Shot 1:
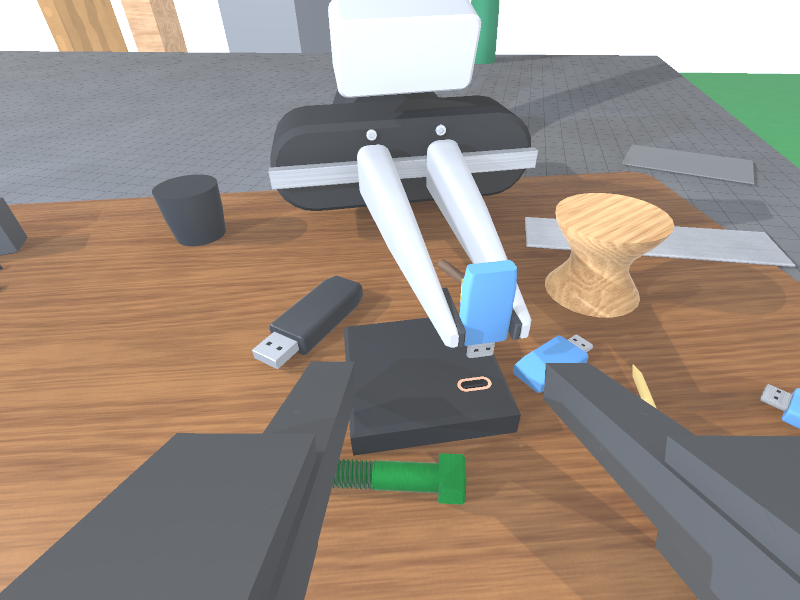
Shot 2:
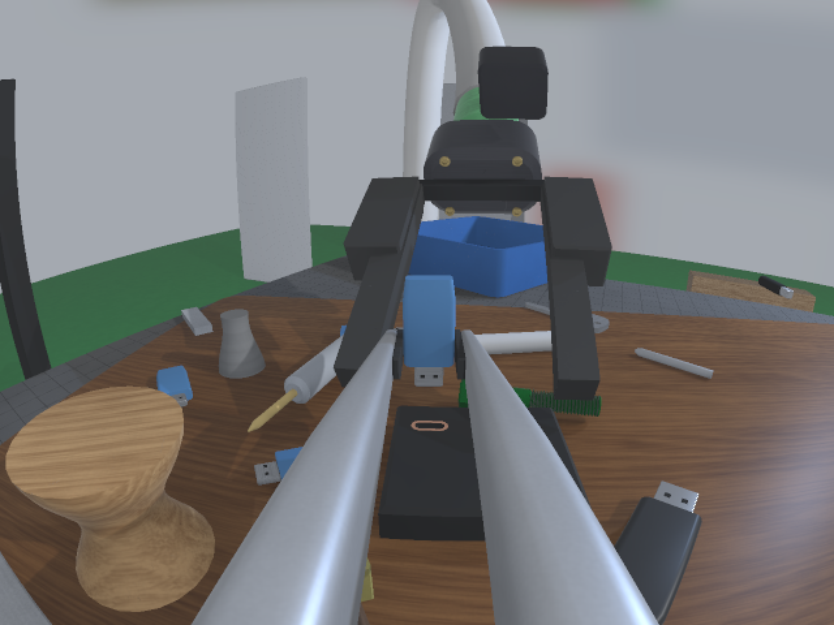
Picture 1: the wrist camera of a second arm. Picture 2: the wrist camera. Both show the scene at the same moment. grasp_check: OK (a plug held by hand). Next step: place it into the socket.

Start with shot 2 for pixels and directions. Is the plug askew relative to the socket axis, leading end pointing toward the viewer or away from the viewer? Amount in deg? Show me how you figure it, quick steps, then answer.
If it were straight, the plug would be seen about 62° from end-on
It's seen about 62° from end-on
Its top leans 62 - 62 = 0°
Final answer: 0 degrees
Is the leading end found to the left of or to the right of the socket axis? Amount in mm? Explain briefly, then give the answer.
Leading end at (428, 385), socket at (429, 425)
Gap along the axis ≈ 13.8 mm
Pushed straight in, it lands at (428, 424)
Its miss has a component of 1.6 px to the left
Scale that way ≈ 3.3 px/mm
Offset = 1.6 / 3.3 = 0.5 mm
Final answer: 0.5 mm left
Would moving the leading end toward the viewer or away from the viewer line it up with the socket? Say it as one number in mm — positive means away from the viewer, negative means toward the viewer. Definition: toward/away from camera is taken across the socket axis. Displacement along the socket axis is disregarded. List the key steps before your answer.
Shot 2: leading end at (428, 385), socket at (429, 425)
Shot 1: leading end at (479, 354), socket at (474, 383)
Let g be the gap along the axis, d the offset away from shot 2's camera, and s the offset to the right in shot 2
s ≈ -0.5 mm
In shot 2 it looks 11.8 mm out along the axis: 0.83 g + 0.55 d = 11.8
In shot 1 it looks 9.0 mm out along the axis: 0.67 g - 0.69 d - 0.27 s = 9.0
Solving: g = 13.8 mm, d = 0.6 mm
Final answer: -0.6
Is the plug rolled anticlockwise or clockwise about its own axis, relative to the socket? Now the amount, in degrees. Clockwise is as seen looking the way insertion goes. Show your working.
Across its leading end, its midline runs from (414, 385) to (443, 385)
Matched to the socket, that would run from (414, 384) to (443, 385)
So it's rolled about 2° anticlockwise
Final answer: 2 degrees anticlockwise
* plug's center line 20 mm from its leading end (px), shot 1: (486, 303)
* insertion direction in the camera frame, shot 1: [0.03, 0.79, 0.61]
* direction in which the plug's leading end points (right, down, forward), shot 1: [0.02, 0.79, 0.62]
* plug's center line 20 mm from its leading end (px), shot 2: (429, 319)
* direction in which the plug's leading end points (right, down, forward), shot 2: [0.01, 0.95, 0.31]
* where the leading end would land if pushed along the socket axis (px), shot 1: (476, 385)
